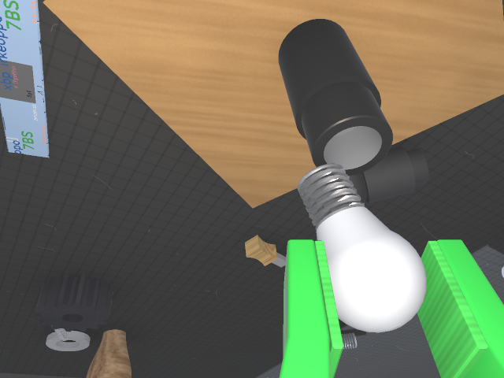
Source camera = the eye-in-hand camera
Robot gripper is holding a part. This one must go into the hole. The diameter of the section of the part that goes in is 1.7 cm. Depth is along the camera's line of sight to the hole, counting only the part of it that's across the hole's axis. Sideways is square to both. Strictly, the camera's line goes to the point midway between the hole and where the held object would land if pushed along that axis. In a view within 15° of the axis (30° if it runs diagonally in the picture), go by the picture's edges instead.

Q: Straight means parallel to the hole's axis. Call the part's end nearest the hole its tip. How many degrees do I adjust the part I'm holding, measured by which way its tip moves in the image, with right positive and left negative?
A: 8°
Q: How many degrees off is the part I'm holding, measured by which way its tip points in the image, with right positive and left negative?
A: -8°
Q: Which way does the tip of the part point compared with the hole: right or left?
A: Left
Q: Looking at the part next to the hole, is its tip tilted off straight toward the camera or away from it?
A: Its tip is tilted off toward the camera.
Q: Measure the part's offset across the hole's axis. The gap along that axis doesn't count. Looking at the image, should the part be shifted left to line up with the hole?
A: No
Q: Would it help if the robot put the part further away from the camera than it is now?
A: No
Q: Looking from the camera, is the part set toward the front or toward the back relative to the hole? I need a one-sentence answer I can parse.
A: It is set toward the back.
